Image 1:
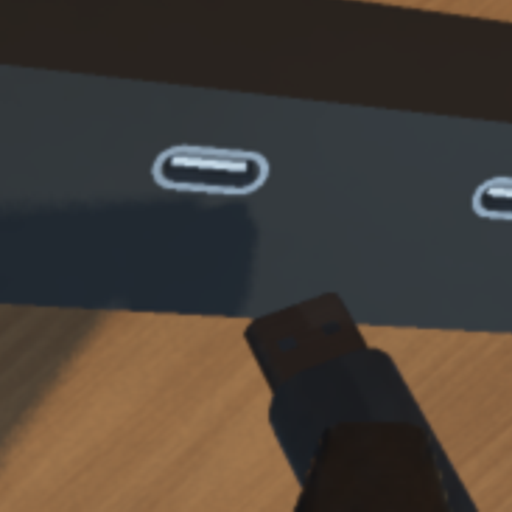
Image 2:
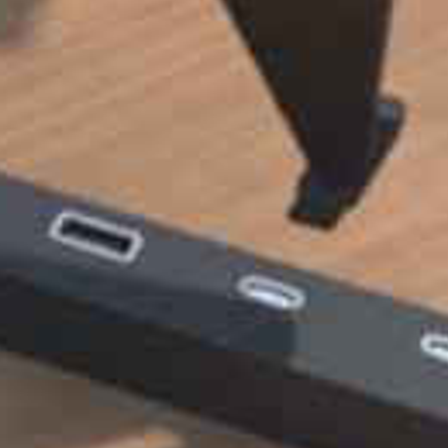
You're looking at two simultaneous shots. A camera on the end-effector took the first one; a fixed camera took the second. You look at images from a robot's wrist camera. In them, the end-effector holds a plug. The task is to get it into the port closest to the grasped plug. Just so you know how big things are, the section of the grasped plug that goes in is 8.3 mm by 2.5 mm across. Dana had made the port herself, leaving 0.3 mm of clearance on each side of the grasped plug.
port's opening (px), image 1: (211, 169)
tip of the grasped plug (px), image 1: (291, 314)
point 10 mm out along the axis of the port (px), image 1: (232, 249)
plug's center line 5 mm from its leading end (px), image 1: (317, 363)
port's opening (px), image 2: (271, 292)
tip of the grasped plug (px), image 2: (309, 222)
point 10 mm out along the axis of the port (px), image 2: (281, 248)
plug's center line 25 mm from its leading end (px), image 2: (369, 123)
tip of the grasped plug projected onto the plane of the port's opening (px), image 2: (291, 298)
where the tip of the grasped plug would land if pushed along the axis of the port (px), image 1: (248, 173)

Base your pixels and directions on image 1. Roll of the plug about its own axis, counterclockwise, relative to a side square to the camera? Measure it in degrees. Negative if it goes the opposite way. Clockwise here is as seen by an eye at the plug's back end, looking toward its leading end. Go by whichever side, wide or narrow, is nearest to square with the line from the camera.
-20

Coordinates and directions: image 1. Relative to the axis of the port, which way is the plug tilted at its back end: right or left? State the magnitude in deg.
right, 9°

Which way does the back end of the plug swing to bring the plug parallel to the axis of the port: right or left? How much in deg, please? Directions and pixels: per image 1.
left, 9°

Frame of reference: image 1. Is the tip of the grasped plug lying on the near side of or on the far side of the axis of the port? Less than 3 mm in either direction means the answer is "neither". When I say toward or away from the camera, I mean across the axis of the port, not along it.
neither

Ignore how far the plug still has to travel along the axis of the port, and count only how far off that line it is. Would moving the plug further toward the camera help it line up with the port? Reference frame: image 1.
Yes

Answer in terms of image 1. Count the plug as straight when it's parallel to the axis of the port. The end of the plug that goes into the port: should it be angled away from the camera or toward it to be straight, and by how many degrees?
Away from the camera, 9°

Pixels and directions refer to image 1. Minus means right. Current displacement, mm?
-3.0 mm

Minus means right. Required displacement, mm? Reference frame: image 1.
3.0 mm

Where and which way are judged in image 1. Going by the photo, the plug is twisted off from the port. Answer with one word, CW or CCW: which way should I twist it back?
CW

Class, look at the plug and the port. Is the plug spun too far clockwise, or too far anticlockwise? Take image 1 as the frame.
anticlockwise

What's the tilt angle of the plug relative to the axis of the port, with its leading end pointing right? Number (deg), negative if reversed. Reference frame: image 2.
-12

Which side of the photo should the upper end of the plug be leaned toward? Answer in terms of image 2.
The left.
